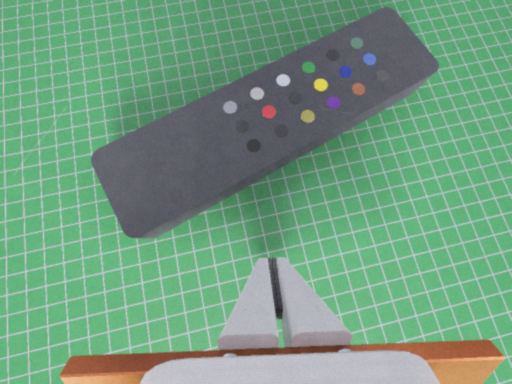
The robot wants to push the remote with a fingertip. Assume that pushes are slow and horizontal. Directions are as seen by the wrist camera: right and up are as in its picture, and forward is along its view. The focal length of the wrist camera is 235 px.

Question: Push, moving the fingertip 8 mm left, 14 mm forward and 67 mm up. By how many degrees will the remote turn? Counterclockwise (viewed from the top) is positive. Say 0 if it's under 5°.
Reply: -13
